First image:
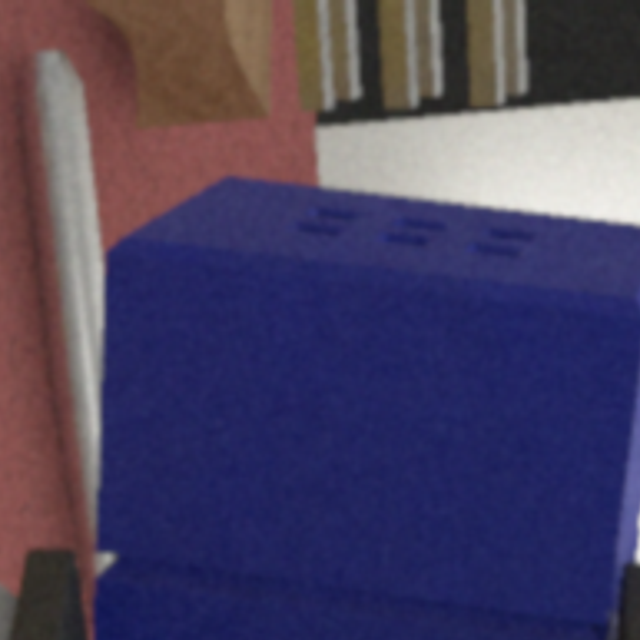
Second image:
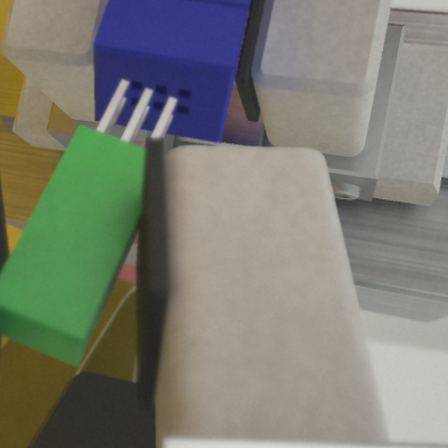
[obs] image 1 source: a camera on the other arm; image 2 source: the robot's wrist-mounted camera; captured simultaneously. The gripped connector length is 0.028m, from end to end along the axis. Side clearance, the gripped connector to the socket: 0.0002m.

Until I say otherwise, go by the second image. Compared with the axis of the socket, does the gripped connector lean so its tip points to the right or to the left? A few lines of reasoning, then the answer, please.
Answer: Tip at [147, 99]
20 mm back along its center line: [69, 260]
If it were straight, that would be at [100, 267]
The difference has a component of 31.7 px to the left
At about 11.28 px/mm, that's 31.7 / 11.28 = 2.8 mm
Its tail end leans asin(2.8 / 20) = 8° that way, so its tip points to the right
Final answer: right
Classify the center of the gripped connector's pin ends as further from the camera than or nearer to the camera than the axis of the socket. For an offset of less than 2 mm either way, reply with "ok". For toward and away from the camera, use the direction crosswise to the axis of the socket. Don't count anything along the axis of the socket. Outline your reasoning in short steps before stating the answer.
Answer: The second image: tip at [147, 99], socket at [159, 98]
The first image: tip at [413, 100], socket at [413, 231]
Let g be the gap along the axis, d the offset away from the second image's camera, and s the offset to the right in the second image
s ≈ -1.2 mm
In the second image it looks 0.4 mm out along the axis: 0.75 g + 0.66 d + 0.01 s = 0.4
In the first image it looks 3.6 mm out along the axis: 0.98 g - 0.17 d - 0.05 s = 3.6
Solving: g = 3.1 mm, d = -2.9 mm
Final answer: nearer
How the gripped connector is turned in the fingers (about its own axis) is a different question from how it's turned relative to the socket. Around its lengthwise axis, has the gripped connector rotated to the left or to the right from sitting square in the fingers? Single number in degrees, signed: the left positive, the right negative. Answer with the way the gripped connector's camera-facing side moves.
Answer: -5
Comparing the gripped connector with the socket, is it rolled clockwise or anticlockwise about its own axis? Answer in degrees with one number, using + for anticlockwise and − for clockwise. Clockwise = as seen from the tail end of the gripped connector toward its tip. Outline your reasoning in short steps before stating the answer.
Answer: Across its tip, its midline runs from [120, 90] to [174, 109]
Matched to the socket, that would run from [120, 92] to [174, 107]
So it's rolled about 6° clockwise
Final answer: -6
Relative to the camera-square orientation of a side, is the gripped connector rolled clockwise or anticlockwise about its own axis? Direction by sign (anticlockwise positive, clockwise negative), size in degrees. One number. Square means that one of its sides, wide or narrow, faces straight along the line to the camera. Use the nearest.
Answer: 9
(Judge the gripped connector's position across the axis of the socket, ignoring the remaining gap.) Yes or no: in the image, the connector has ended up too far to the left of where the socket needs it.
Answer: Yes
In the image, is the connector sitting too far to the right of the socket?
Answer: No
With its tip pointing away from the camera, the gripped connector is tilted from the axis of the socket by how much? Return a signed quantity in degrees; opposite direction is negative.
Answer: -1
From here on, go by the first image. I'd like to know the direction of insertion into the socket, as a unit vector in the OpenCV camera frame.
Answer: [-0.08, 0.89, 0.44]
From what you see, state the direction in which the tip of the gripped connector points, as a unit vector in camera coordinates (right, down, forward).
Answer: [0.06, 0.91, 0.42]
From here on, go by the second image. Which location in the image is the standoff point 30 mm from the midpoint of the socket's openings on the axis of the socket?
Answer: [90, 354]
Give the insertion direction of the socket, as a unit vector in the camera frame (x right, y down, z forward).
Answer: [0.25, -0.83, 0.50]
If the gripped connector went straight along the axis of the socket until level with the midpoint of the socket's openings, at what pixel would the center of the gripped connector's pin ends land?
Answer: [153, 77]
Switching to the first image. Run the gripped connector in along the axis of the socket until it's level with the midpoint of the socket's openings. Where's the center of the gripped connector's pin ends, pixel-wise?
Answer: [404, 211]
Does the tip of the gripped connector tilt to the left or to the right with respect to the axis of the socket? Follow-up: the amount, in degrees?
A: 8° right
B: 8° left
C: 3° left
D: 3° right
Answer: A
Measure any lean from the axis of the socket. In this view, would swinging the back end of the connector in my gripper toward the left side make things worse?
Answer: Yes
